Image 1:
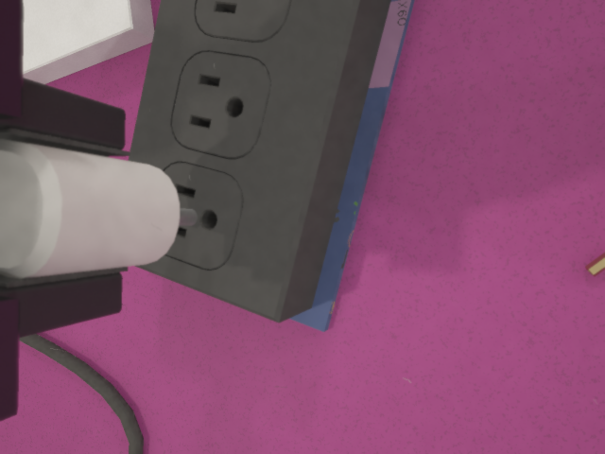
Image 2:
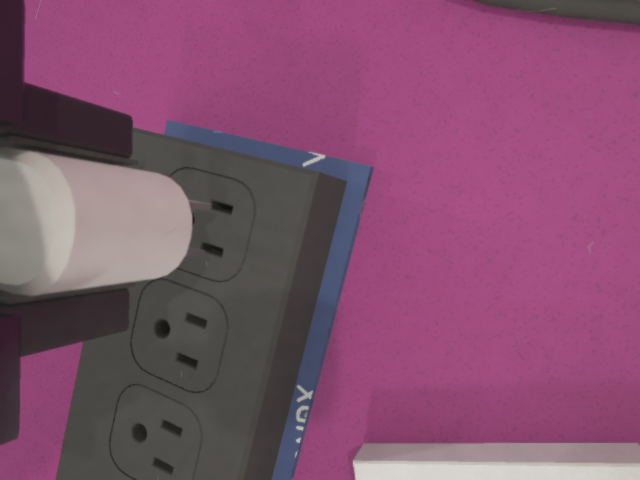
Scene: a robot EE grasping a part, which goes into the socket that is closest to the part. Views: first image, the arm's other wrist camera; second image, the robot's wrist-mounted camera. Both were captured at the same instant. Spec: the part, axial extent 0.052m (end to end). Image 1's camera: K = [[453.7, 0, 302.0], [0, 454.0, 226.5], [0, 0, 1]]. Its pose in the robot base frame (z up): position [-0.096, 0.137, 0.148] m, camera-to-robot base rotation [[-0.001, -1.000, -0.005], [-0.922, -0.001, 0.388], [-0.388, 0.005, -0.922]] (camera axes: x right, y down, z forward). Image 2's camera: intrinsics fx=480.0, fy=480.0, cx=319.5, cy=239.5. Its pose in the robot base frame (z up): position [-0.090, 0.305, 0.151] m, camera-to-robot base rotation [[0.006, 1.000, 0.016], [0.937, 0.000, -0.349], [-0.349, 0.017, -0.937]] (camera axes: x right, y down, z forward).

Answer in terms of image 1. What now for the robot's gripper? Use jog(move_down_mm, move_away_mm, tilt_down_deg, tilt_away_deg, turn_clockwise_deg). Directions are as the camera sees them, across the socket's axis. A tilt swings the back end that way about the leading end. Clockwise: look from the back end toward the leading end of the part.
jog(0.3, 0.1, 0, 0, 4)
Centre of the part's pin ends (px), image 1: (175, 213)
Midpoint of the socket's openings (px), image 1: (193, 215)
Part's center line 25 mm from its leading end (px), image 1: (108, 211)
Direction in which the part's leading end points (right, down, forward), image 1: [0.39, -0.01, 0.92]
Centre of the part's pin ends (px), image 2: (183, 224)
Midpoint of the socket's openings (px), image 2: (201, 223)
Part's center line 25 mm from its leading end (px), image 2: (116, 222)
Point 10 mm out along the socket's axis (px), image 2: (180, 223)
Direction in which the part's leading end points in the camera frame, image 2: [0.35, -0.02, 0.94]
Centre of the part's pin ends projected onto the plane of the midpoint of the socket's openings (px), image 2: (201, 224)
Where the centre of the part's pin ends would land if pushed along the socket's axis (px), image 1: (193, 214)
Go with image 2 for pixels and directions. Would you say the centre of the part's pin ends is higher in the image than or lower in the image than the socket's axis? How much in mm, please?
0.3 mm lower
